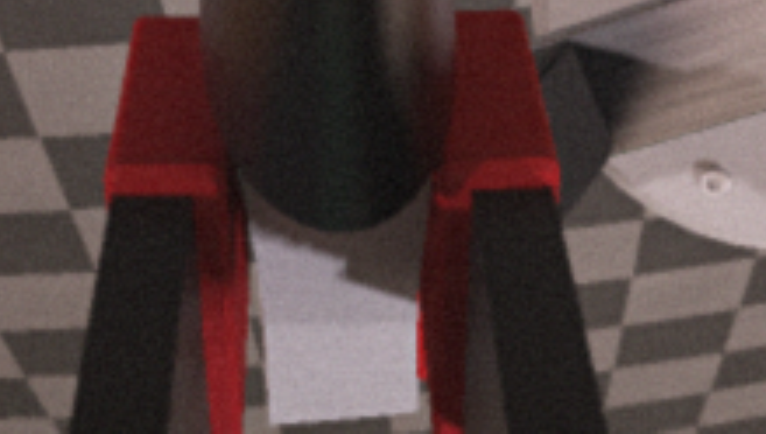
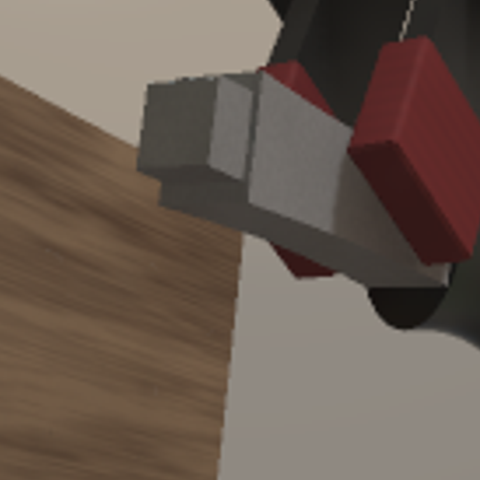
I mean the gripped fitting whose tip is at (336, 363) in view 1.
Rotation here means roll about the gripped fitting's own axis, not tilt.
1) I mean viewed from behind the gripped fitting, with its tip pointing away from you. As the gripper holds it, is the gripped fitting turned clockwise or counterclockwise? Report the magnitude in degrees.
4° counterclockwise
